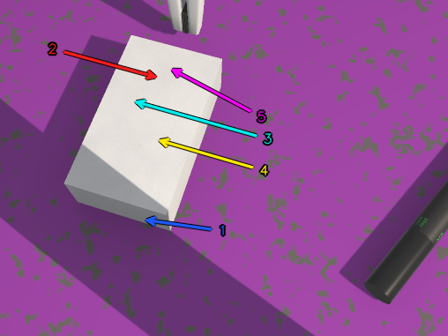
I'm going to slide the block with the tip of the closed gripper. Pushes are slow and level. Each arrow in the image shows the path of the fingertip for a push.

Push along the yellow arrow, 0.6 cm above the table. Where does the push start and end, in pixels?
From (252, 167) to (160, 140)

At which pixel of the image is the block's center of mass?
(150, 130)

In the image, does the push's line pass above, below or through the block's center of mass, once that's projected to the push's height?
Through it

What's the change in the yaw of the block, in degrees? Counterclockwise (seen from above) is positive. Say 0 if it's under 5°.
0
